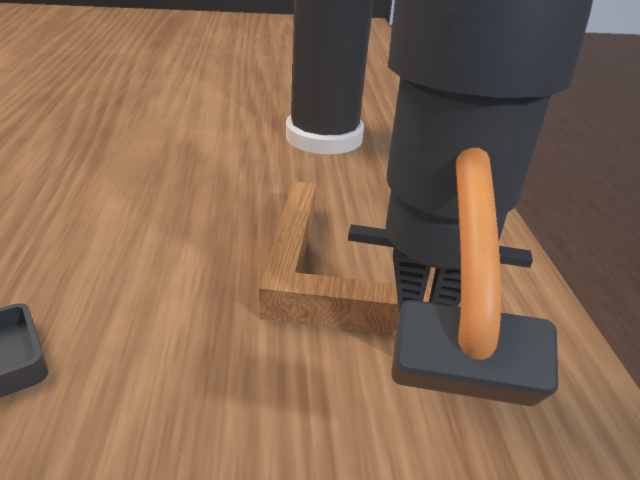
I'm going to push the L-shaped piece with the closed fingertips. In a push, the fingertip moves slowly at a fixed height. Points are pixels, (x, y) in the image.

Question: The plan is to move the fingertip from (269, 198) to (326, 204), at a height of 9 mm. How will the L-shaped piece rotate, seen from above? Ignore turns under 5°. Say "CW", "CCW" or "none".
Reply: CW
